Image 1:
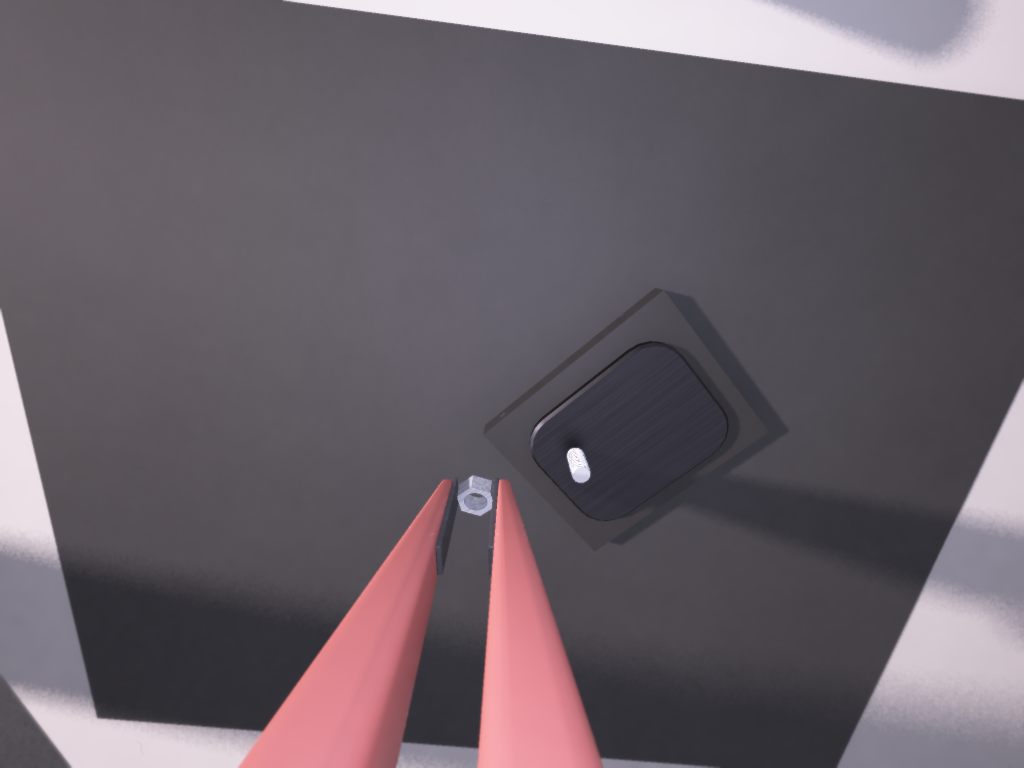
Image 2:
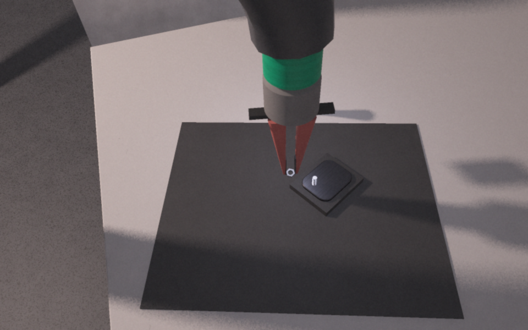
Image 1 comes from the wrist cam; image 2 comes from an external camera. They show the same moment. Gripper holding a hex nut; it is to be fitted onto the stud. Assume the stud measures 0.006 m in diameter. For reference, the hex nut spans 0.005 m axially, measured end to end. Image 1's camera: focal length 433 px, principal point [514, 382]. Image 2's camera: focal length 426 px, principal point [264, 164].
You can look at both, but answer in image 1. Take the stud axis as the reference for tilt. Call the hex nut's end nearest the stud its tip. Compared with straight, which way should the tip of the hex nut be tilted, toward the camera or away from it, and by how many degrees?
Away from the camera, 13°
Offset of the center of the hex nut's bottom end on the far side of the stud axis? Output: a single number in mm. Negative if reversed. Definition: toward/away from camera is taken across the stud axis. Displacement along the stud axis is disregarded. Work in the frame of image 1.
-3.7
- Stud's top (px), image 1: [581, 474]
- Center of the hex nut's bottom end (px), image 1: [477, 488]
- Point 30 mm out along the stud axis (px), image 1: [599, 535]
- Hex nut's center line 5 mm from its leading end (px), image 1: [475, 501]
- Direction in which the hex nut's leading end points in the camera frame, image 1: [0.04, -0.50, 0.86]
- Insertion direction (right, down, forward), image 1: [0.00, -0.30, 0.96]
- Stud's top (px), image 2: [314, 177]
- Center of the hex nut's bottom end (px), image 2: [290, 174]
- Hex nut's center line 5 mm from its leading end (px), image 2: [290, 172]
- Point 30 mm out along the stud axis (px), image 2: [316, 163]
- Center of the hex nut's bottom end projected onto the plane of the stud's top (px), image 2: [290, 178]
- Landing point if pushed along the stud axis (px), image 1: [480, 471]
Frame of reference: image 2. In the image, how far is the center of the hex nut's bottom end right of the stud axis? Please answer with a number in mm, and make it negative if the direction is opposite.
-31.3
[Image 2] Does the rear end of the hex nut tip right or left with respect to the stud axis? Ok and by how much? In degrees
0°
